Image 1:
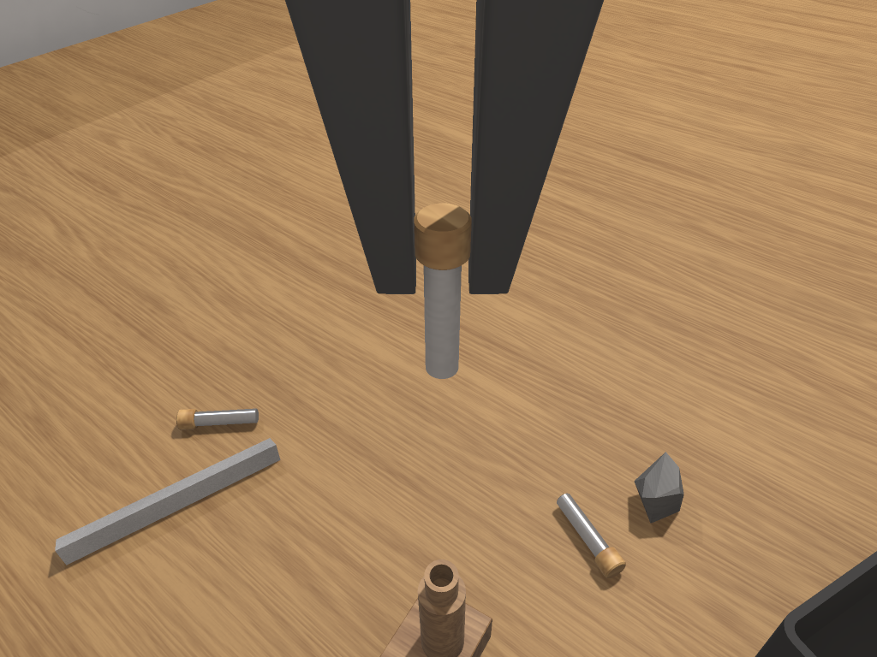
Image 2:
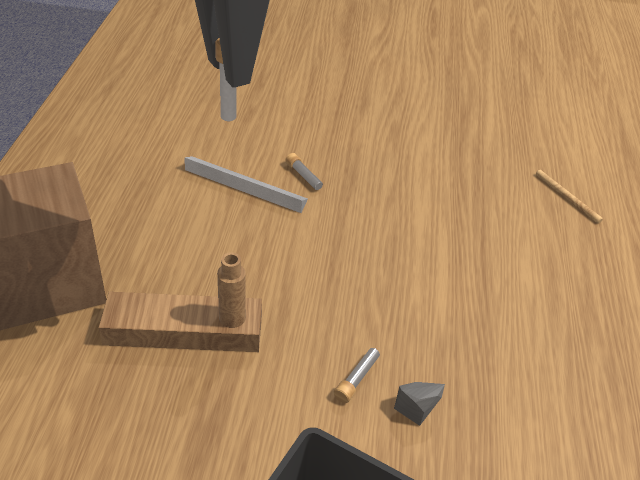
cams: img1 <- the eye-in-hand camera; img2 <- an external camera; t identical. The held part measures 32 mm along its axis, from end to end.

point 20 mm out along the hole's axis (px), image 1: (440, 535)
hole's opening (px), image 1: (441, 575)
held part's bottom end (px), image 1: (442, 368)
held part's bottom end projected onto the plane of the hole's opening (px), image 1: (444, 575)
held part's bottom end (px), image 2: (228, 117)
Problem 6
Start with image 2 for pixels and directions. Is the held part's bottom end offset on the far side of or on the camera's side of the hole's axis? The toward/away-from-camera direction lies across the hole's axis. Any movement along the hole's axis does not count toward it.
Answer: camera's side
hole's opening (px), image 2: (231, 259)
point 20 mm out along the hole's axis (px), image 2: (230, 226)
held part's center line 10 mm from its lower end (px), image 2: (228, 95)
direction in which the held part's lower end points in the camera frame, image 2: [-0.07, 0.72, 0.69]
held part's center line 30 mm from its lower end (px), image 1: (442, 228)
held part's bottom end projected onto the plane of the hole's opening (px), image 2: (231, 260)
